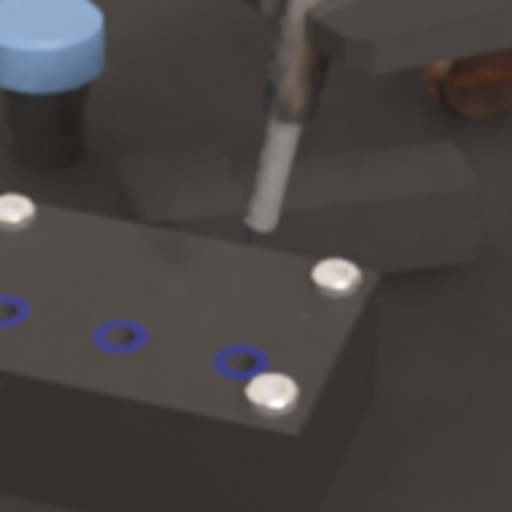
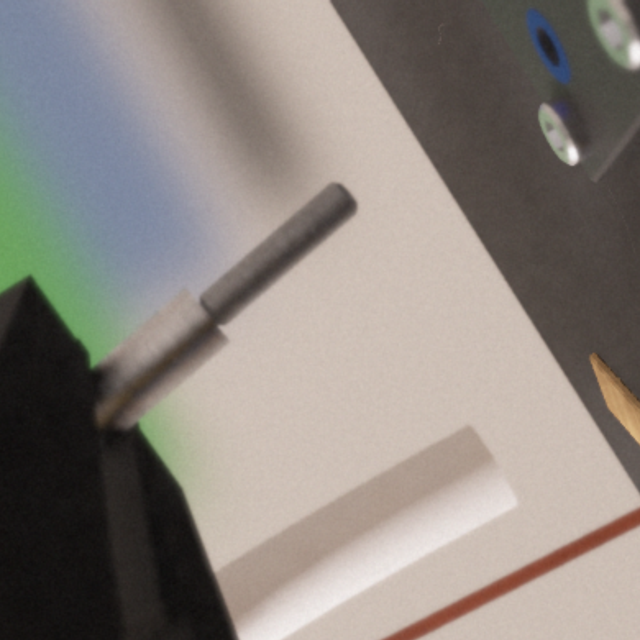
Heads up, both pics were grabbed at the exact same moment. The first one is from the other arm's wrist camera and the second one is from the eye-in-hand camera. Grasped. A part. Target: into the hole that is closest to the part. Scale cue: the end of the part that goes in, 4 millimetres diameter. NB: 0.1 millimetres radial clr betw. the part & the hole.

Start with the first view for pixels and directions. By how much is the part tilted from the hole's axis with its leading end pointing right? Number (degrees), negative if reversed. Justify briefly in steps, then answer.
Leading end at x=259, y=225
20 mm back along its center line: x=292, y=95
If it were straight, that would be at x=261, y=90
The difference has a component of 30.9 px right
At about 8.05 px/mm, that's 30.9 / 8.05 = 3.8 mm
Its back end leans asin(3.8 / 20) = 11° that way, so its leading end points left
Answer: -11

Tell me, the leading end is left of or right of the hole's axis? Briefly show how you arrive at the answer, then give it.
Leading end at x=259, y=225, hole at x=241, y=362
Gap along the axis ≈ 22.7 mm
Pushed straight in, it lands at x=258, y=364
Its miss has a component of 17.4 px right
Scale that way ≈ 7.27 px/mm
Offset = 17.4 / 7.27 = 2.4 mm
Answer: Right
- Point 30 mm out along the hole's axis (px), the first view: x=241, y=176
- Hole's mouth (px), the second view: x=548, y=46
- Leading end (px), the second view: x=348, y=194
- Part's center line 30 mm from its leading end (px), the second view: x=117, y=392
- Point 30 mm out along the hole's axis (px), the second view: x=272, y=212
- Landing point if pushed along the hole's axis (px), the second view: x=562, y=66
